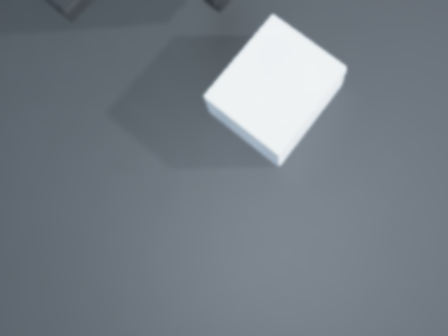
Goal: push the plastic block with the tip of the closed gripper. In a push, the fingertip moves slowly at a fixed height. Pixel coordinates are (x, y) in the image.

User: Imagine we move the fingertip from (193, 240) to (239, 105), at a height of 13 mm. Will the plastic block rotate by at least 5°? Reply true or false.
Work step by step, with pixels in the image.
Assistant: In the image, it goes mostly up.
The center of mass is at (275, 90).
The push's line passes left of the center of mass.
Pushing up, left of the center of mass, turns it clockwise.
Answer: true
